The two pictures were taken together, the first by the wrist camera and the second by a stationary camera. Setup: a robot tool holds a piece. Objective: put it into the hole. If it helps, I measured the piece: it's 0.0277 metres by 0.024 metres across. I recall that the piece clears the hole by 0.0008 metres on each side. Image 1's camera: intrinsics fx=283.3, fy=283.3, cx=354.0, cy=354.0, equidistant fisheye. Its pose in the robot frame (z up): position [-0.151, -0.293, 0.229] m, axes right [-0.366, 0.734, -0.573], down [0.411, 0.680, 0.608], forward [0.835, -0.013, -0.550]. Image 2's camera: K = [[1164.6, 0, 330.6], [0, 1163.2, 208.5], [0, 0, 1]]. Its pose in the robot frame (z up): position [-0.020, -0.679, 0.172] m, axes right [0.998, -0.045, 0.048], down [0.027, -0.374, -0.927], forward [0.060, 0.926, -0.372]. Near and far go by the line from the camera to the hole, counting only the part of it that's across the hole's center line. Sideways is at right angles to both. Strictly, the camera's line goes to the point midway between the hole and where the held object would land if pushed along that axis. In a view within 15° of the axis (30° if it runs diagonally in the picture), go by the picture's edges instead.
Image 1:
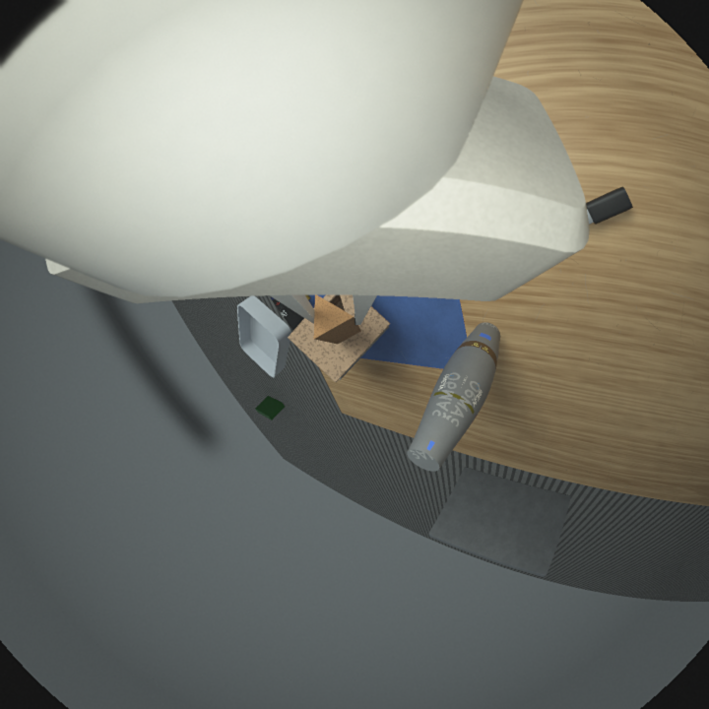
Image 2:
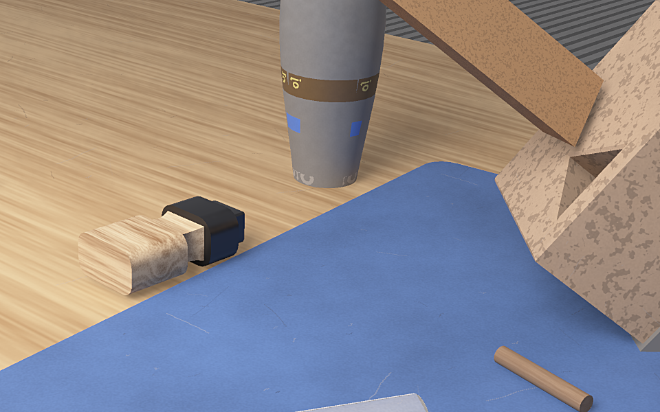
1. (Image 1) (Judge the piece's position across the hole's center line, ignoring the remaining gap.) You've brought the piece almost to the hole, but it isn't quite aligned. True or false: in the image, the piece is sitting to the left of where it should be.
False

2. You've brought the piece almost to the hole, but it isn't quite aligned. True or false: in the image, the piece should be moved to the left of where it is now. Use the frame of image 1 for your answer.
True

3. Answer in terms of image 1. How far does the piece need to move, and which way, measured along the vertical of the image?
23.5 mm toward the top

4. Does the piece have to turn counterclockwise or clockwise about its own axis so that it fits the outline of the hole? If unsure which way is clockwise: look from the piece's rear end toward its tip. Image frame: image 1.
clockwise

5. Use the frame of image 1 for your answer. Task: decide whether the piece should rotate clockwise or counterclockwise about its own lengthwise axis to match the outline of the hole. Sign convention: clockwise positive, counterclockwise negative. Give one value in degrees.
+42

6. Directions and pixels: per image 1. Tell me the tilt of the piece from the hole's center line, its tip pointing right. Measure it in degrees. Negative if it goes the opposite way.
+1

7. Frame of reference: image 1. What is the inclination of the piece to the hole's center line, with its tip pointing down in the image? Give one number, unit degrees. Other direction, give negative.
+1

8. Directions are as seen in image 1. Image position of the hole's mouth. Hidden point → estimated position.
(335, 308)

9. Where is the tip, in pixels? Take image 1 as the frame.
(345, 330)

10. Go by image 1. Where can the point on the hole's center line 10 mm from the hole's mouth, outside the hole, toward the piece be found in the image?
(333, 307)

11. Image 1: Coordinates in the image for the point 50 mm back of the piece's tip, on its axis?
(340, 326)

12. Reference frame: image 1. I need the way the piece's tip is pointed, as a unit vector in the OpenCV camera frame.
[0.07, -0.01, 1.00]

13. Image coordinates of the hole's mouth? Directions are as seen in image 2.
(580, 174)

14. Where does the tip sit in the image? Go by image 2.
(573, 119)

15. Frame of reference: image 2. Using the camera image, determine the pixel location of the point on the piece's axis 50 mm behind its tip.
(459, 26)

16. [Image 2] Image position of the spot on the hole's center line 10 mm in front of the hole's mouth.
(557, 155)

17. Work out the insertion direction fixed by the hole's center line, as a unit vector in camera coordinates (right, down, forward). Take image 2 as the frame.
[0.78, 0.57, 0.27]

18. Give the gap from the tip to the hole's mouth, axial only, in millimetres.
4.1 mm

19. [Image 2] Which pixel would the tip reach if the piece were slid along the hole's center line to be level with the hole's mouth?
(582, 127)

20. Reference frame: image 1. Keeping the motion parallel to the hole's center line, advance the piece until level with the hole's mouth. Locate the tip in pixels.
(346, 331)
